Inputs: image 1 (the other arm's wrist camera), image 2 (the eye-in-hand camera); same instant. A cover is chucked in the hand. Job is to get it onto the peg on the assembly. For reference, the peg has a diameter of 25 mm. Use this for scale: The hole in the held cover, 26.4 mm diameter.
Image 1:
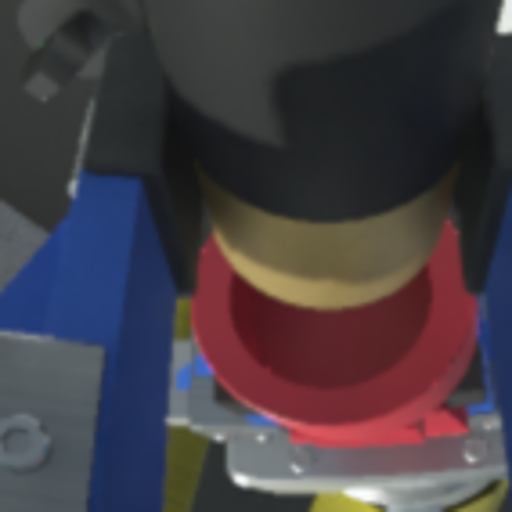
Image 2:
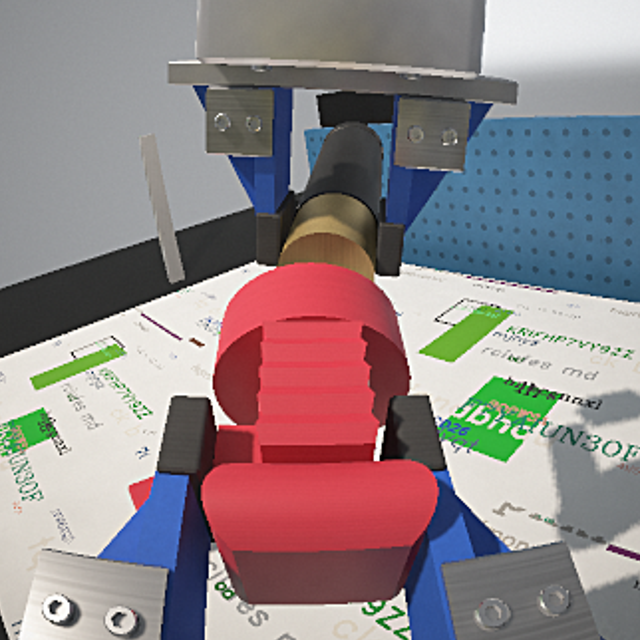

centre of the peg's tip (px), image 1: (328, 200)
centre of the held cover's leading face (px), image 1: (328, 293)
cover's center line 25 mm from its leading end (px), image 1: (356, 332)
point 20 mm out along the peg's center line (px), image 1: (329, 262)
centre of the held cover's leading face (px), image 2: (310, 334)
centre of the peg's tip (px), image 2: (325, 275)
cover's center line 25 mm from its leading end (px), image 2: (313, 429)
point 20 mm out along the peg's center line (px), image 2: (315, 323)
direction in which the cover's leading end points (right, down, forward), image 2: [-0.07, -0.48, 0.88]
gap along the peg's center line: 27 mm
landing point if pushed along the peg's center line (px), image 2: (324, 268)
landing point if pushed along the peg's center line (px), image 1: (326, 217)
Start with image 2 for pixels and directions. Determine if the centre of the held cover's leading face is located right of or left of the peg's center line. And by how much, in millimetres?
1 mm left
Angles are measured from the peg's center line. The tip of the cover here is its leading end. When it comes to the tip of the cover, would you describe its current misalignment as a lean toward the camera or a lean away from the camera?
Toward
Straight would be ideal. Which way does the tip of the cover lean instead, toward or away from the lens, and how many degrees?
Toward the lens, 1.5°
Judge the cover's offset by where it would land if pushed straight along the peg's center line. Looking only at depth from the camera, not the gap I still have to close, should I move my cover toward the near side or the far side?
Toward the far side.
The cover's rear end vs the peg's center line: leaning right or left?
right
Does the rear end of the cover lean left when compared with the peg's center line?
no
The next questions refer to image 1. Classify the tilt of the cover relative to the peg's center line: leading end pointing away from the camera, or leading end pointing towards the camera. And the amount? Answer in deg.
3.0° towards
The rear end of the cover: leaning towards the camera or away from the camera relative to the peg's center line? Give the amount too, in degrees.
3.0° away
